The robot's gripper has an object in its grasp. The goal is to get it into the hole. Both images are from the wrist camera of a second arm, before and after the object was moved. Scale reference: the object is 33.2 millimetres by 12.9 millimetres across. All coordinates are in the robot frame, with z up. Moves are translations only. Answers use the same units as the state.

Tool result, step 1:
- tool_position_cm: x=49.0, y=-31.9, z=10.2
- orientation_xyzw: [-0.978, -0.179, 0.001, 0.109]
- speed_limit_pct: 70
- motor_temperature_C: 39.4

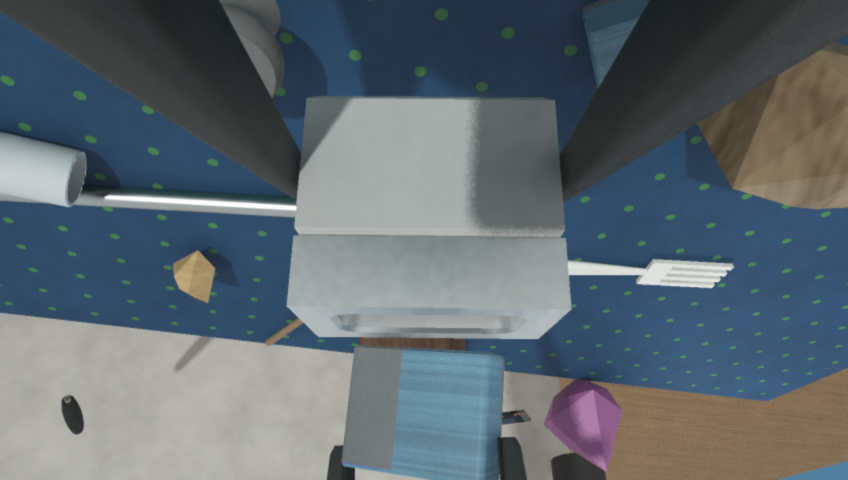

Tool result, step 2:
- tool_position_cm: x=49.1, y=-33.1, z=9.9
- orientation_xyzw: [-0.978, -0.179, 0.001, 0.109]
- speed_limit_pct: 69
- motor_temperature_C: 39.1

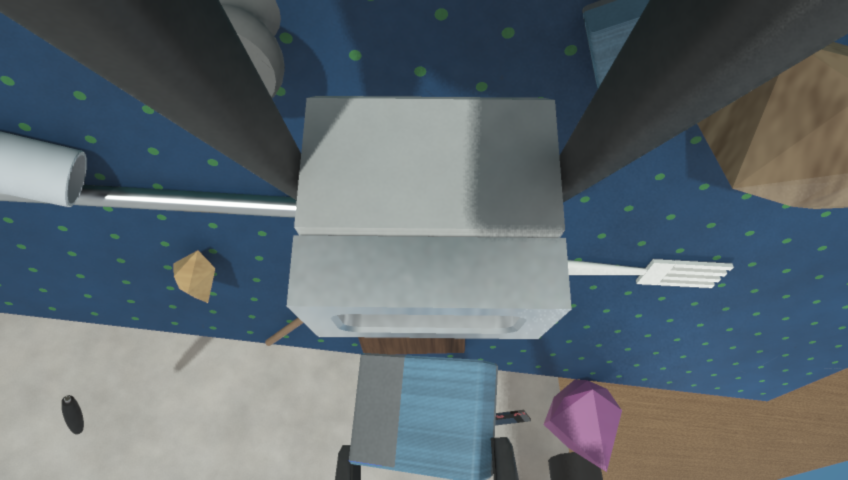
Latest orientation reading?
[-0.978, -0.179, 0.001, 0.109]
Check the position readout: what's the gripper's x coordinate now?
49.1
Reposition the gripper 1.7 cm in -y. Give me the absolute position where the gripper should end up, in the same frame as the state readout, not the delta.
x=49.1, y=-34.8, z=9.9
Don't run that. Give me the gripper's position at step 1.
x=49.0, y=-31.9, z=10.2
